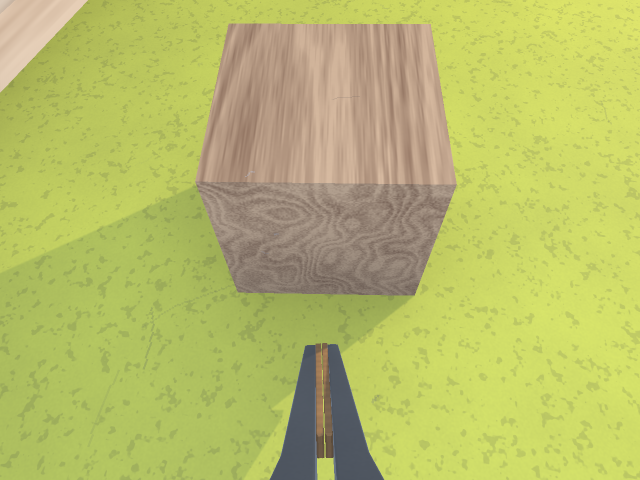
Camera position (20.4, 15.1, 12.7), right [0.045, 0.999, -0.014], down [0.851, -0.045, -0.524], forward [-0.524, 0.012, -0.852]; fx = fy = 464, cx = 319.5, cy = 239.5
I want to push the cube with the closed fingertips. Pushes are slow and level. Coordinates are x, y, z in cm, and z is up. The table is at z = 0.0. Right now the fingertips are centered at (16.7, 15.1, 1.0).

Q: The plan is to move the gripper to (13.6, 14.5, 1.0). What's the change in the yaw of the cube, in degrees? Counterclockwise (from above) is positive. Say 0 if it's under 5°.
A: -8

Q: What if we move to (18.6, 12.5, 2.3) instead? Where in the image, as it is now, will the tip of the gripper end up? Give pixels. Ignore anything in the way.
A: (200, 430)

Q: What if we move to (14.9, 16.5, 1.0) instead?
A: (367, 288)
